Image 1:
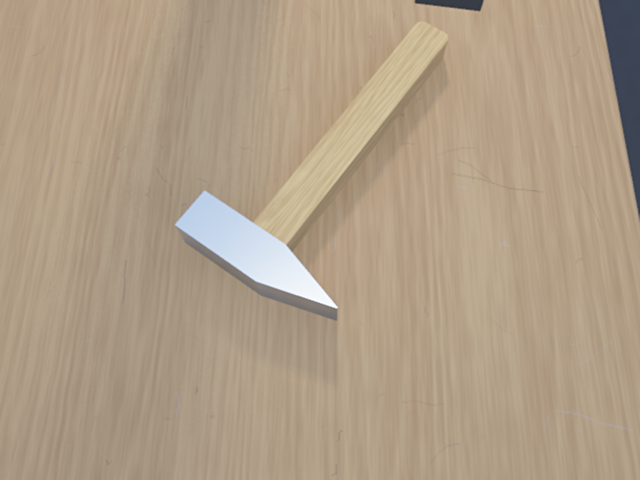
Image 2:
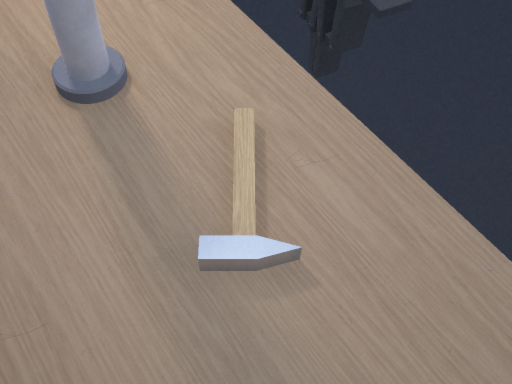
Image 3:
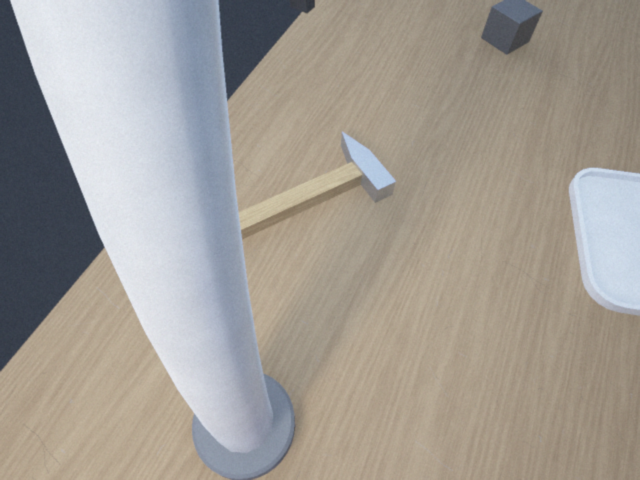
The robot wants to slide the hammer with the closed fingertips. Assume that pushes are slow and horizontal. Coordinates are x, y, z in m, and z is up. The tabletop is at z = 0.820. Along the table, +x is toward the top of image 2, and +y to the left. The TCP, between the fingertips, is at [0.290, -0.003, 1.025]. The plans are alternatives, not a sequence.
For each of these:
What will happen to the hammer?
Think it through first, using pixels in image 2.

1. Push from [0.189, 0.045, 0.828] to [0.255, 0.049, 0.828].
Center of mass: [240, 244]
Path: [252, 300] to [248, 239]
Looking along the push, its line passes 0.009 m right of the center of mass.
Pushing on the right turns it counterclockwise.
Answer: It slides, and turns counterclockwise by about 30° (seen from above).

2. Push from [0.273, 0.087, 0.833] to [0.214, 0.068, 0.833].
Center of mass: [240, 244]
Path: [212, 220] to [228, 274]
Looking along the push, its line passes 0.020 m right of the center of mass.
Pushing on the right turns it counterclockwise.
Answer: It slides, and turns counterclockwise by about 45° (seen from above).

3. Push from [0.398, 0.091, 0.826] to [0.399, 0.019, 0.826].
Center of mass: [240, 244]
Path: [214, 132] to [275, 132]
Looking along the push, its line passes 0.152 m left of the center of mass.
Pushing on the left turns it clockwise.
Answer: It slides, and turns clockwise by about 20° (seen from above).
